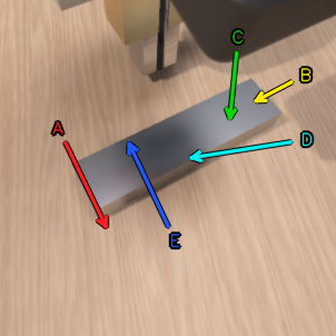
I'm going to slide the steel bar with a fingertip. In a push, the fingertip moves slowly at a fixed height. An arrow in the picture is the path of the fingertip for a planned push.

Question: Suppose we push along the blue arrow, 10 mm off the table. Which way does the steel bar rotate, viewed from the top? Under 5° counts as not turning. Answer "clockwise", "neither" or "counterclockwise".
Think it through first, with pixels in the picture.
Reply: The push goes from [168, 226] to [129, 143].
In the picture, it goes mostly up.
The center of mass is at [180, 143].
The push's line passes left of the center of mass.
Pushing up, left of the center of mass, turns it clockwise.
Answer: clockwise
